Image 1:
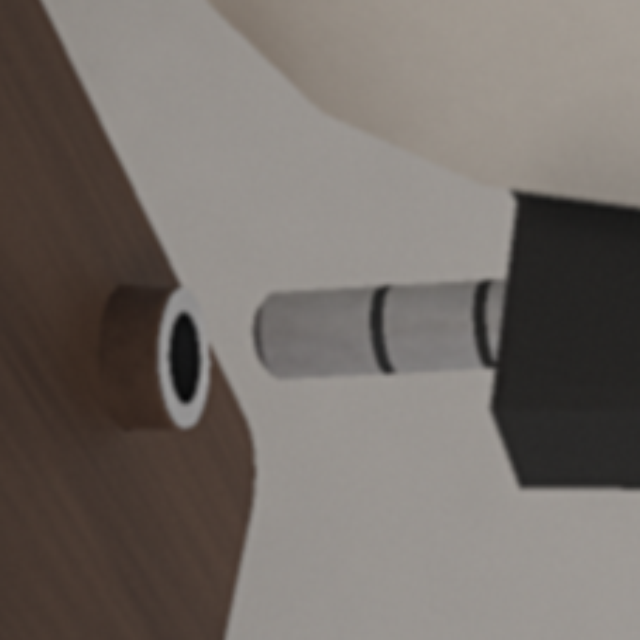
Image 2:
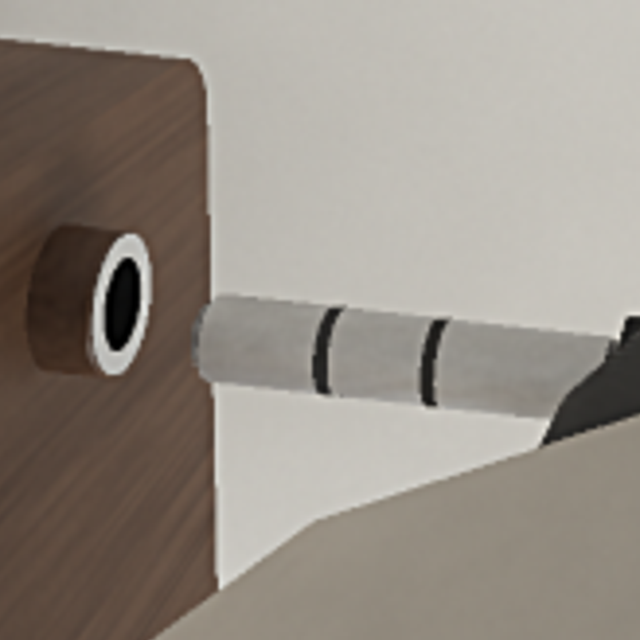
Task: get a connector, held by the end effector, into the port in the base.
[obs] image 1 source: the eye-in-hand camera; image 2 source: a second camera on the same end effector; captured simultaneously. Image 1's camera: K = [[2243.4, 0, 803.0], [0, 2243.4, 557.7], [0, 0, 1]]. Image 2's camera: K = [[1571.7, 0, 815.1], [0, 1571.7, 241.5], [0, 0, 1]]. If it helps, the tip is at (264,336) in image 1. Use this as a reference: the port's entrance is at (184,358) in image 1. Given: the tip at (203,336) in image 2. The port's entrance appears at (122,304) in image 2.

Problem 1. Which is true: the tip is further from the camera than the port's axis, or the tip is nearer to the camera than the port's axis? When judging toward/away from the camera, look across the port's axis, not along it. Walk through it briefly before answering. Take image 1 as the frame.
Image 1: tip at (264,336), port at (184,358)
Image 2: tip at (203,336), port at (122,304)
Let g be the gap along the axis, d the offset away from image 1's camera, and s the offset downward in image 1
s ≈ -1.6 mm
In image 1 it looks 5.6 mm out along the axis: 0.94 g + 0.34 d = 5.6
In image 2 it looks 1.7 mm across the axis (down is positive): -0.88 d + 0.48 s = 1.7
Solving: g = 7.0 mm, d = -2.8 mm
So: Nearer
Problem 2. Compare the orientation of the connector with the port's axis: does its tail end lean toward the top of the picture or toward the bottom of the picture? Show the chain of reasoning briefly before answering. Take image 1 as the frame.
Tip at (264,336)
10 mm back along its center line: (397,329)
If it were straight, that would be at (399,337)
The difference has a component of 8.0 px toward the top of the picture
At about 13.92 px/mm, that's 8.0 / 13.92 = 0.6 mm
Its tail end leans asin(0.6 / 10) = 3° that way, so its tip points toward the bottom of the picture
So: Up
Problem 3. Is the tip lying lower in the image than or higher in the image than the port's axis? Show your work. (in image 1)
Tip at (264,336), port at (184,358)
Gap along the axis ≈ 7.0 mm
Pushed straight in, it lands at (170,336)
Its miss has a component of 22.0 px toward the top of the picture
Scale that way ≈ 13.65 px/mm
Offset = 22.0 / 13.65 = 1.6 mm
So: Higher
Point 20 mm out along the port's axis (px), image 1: (449,360)
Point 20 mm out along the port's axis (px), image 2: (398,332)
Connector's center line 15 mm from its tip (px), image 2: (412,359)
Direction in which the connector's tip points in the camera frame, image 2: [-0.99, -0.11, 0.02]
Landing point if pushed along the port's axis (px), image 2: (104,326)
